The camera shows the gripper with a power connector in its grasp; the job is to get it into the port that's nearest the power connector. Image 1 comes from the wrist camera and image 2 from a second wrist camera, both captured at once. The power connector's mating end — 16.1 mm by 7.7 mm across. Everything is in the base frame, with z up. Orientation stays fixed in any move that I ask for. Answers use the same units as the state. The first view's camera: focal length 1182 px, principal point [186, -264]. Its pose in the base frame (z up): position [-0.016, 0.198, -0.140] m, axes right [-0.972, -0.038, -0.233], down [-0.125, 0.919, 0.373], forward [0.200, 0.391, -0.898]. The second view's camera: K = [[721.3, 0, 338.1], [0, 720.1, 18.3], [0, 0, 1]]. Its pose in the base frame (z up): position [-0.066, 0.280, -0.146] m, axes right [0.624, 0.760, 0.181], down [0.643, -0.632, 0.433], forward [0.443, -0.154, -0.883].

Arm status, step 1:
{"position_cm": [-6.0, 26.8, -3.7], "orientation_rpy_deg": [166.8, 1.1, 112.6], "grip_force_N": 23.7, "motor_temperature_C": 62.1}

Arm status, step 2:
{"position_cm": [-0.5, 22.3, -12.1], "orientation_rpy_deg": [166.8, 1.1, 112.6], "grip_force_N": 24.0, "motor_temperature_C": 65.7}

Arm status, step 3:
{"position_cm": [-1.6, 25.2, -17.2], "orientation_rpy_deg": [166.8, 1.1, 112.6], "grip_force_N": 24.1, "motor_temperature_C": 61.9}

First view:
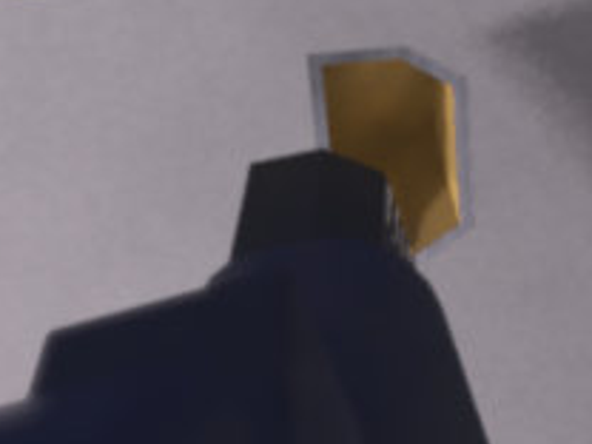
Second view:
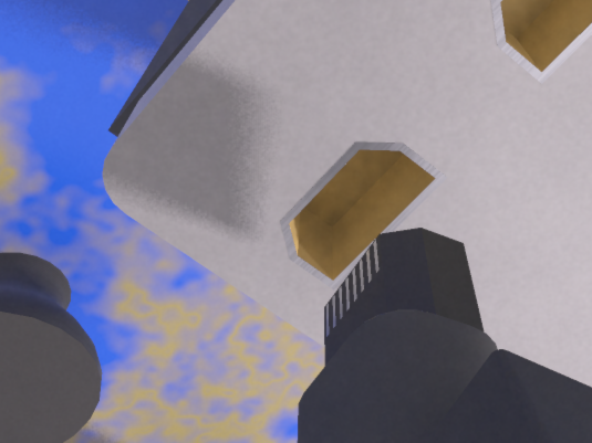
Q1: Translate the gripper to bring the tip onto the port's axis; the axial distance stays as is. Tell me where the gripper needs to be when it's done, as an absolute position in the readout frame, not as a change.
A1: [-2.0, 25.2, -17.3]
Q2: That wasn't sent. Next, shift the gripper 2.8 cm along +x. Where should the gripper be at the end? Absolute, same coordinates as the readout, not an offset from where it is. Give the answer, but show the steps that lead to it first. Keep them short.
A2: Now at [-1.6, 25.2, -17.2]
Move by [2.8, 0.0, 0.0]
x: -1.6 + 2.8 = 1.2
y: 25.2 + 0.0 = 25.2
z: -17.2 + 0.0 = -17.2
Final answer: [1.2, 25.2, -17.2]
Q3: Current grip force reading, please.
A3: 24.1 N
